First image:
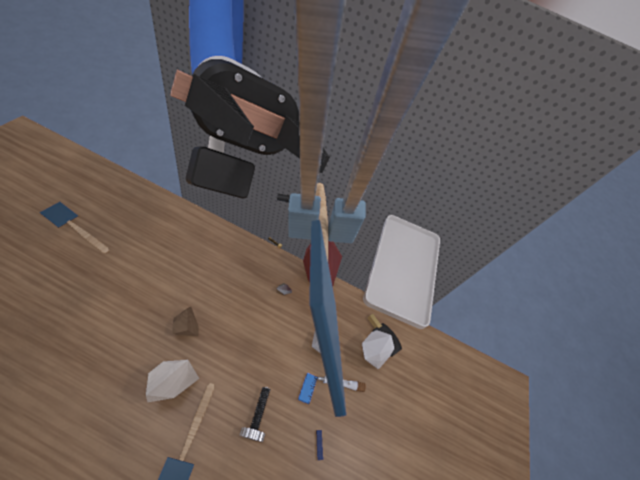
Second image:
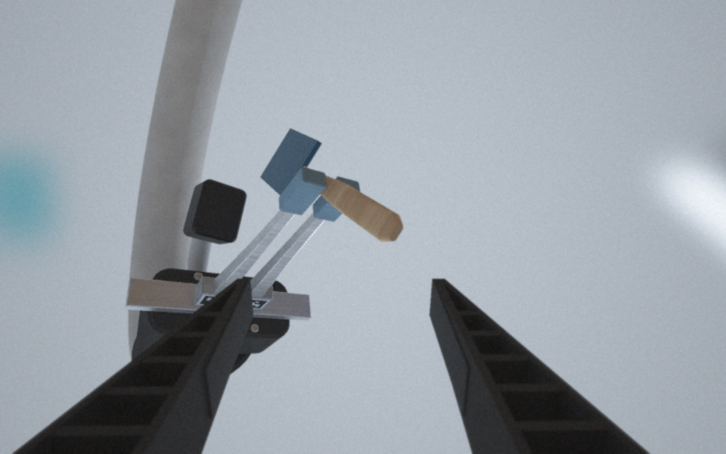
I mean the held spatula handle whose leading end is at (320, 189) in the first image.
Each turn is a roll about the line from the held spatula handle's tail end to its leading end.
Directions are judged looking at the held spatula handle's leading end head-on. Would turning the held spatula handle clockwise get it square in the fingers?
no

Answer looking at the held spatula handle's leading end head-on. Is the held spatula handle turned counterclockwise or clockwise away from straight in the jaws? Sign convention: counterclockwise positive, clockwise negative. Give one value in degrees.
-16

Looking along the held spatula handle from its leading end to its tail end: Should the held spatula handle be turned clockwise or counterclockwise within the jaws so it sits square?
counterclockwise
